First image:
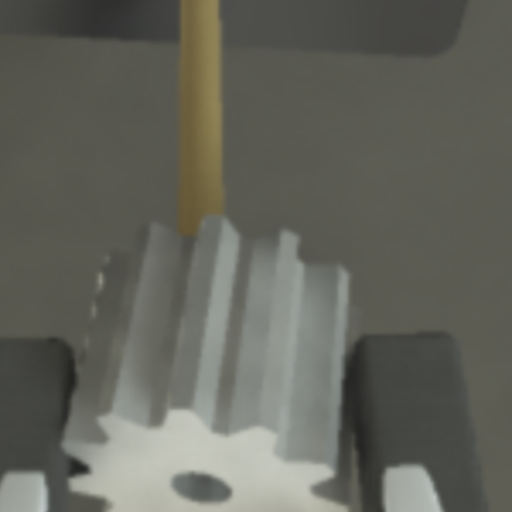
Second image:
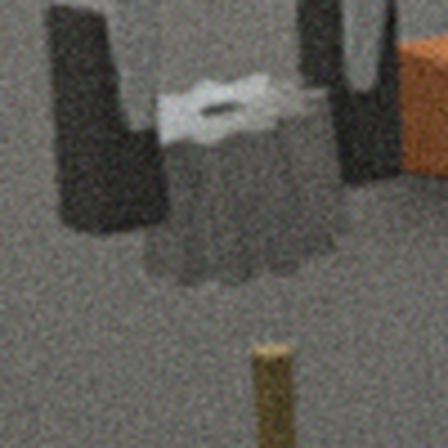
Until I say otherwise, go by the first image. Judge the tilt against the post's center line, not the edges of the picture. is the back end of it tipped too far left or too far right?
left

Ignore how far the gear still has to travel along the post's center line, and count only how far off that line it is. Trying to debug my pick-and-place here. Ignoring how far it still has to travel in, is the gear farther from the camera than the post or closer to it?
Closer

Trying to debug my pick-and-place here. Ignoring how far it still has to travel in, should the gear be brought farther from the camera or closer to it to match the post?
Farther

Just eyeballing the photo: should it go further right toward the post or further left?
It should go further left.
